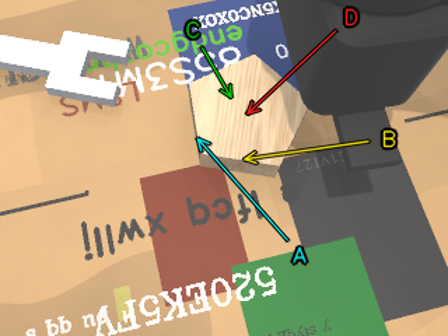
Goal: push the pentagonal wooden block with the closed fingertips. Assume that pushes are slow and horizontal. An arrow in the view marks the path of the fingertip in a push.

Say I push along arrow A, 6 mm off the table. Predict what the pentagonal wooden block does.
It slides, and turns clockwise by about 30° (seen from above).
